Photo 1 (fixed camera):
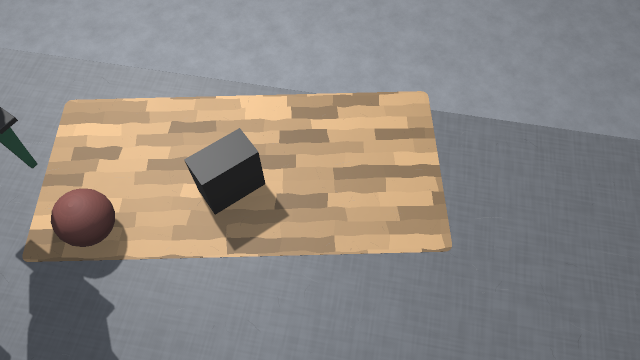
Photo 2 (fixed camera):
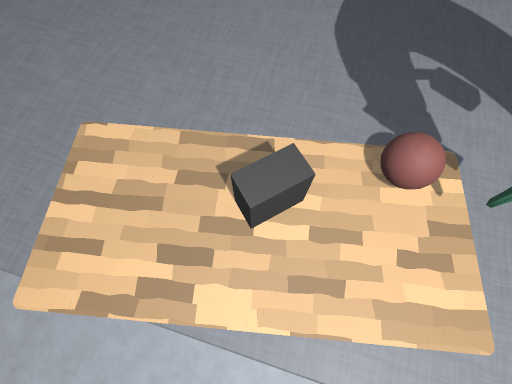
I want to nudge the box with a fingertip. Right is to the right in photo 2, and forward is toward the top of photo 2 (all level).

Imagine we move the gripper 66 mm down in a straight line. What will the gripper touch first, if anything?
The table
